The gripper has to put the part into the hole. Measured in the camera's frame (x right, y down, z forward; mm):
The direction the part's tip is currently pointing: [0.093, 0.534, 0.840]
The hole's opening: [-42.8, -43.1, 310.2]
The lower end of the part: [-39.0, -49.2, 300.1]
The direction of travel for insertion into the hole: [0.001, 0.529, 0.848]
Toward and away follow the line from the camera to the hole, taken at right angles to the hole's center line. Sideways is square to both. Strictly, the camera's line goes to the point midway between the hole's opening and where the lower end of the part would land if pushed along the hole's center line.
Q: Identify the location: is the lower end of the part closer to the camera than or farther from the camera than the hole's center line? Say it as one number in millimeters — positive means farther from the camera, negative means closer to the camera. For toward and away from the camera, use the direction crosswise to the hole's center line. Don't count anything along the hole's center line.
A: -1.0

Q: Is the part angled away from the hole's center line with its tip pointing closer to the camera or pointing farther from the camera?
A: closer

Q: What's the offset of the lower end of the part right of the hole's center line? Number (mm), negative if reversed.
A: +3.7

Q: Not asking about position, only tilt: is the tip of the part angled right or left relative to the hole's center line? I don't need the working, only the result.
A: right
